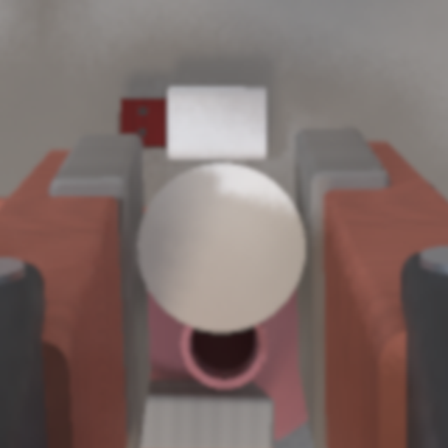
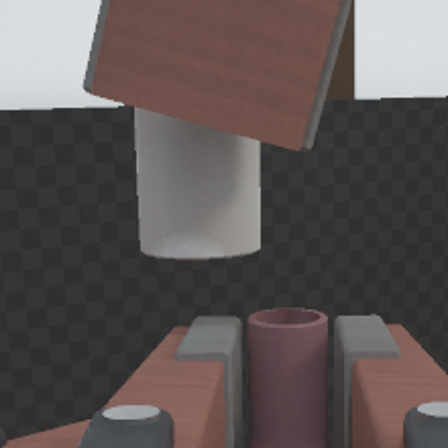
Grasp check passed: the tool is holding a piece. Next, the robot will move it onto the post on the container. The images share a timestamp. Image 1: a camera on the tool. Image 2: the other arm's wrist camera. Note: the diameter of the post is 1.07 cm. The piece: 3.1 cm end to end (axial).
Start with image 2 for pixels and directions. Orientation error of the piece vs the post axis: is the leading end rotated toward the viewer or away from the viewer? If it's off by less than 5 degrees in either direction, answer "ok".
ok

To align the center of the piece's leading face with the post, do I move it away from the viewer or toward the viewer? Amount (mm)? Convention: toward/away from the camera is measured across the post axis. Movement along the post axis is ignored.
0.0 mm

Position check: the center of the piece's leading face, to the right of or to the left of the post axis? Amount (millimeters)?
left, 11.2 mm
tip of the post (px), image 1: (224, 344)
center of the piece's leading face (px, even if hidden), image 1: (221, 252)
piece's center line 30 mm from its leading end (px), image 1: (221, 247)
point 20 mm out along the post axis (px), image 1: (224, 354)
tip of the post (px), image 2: (287, 316)
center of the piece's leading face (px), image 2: (201, 249)
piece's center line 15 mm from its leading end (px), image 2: (197, 132)
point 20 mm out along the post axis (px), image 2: (286, 165)
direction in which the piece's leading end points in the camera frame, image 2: [0.01, 0.97, 0.23]
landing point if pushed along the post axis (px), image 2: (203, 318)
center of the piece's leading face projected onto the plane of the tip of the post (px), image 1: (221, 253)

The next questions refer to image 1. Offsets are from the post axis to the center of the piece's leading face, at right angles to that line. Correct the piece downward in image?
Yes

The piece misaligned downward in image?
No
